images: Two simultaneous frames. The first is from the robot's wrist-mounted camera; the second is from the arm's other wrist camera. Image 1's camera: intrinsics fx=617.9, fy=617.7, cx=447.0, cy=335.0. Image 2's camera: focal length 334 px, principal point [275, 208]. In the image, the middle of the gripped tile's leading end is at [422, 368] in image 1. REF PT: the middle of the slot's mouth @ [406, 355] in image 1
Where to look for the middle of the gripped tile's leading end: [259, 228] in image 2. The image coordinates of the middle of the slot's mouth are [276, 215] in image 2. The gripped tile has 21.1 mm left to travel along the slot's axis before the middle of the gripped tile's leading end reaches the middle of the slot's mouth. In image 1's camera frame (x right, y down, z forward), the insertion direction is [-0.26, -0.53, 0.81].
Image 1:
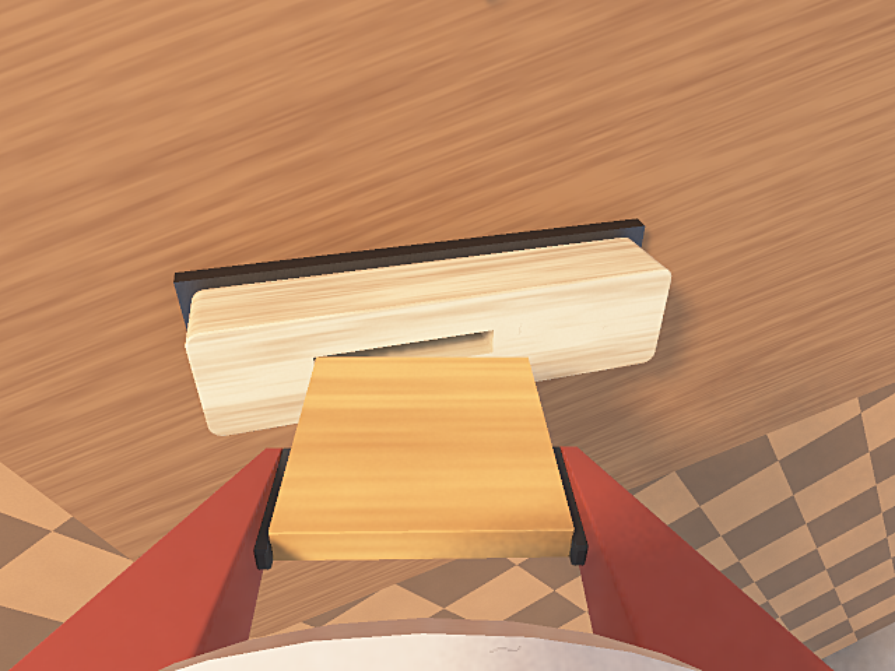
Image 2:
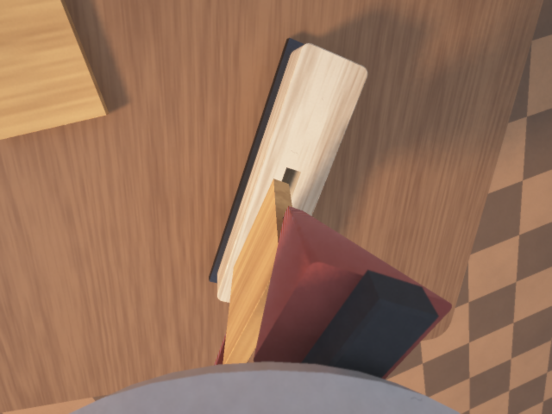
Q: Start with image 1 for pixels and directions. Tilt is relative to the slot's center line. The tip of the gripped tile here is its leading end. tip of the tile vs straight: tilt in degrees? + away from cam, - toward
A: +6°
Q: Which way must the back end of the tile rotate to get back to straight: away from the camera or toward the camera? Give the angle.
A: Away from the camera, 6°
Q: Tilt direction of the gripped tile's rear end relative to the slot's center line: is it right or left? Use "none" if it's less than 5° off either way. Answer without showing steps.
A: left
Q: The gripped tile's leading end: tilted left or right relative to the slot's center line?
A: right
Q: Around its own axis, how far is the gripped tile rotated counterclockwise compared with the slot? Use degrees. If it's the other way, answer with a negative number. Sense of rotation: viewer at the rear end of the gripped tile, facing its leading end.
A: -2
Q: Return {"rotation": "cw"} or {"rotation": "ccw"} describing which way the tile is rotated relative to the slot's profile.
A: {"rotation": "cw"}
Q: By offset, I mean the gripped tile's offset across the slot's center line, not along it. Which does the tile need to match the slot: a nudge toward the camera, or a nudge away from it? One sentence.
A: It needs a nudge away from the camera.
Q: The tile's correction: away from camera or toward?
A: Away from the camera.
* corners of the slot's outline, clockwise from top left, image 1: [313, 357], [493, 330], [492, 352], [316, 381]
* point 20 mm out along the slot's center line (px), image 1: [425, 404]
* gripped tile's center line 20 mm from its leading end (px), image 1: [422, 428]
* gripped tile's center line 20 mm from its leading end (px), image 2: [258, 261]
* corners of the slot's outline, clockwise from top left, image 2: [286, 167], [301, 172], [267, 260], [254, 257]
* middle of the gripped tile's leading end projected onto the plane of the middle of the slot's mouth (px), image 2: [254, 210]
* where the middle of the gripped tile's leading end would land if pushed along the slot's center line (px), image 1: [402, 318]
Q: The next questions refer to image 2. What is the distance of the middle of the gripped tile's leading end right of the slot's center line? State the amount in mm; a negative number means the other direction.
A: -8.9
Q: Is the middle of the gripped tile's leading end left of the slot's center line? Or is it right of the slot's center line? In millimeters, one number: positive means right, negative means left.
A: -8.9
